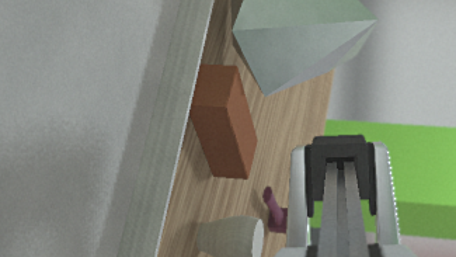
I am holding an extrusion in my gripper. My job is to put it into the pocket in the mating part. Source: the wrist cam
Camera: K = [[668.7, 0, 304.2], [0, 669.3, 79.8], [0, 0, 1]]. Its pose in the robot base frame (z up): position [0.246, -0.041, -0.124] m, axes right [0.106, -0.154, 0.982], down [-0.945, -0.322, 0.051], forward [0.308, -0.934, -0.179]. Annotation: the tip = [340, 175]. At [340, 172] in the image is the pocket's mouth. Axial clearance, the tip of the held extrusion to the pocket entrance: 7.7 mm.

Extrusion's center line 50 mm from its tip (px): [341, 205]
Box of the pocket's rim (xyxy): [324, 157, 355, 187]
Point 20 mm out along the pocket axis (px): [340, 182]
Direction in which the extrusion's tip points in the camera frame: [0.05, -0.03, 1.00]
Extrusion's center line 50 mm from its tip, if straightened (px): [342, 205]
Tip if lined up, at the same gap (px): [340, 176]
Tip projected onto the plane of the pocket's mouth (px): [340, 172]
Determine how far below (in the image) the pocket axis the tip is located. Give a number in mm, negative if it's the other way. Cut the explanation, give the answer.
0
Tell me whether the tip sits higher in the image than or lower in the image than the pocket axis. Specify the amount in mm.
0 mm
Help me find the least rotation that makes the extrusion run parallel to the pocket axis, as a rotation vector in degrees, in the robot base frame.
[0, 0, 0]
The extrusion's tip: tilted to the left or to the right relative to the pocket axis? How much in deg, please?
0°
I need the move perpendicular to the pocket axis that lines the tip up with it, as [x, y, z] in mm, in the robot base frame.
[-0.2, 0.0, -0.2]
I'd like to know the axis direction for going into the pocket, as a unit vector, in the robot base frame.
[0.35, -0.93, -0.13]
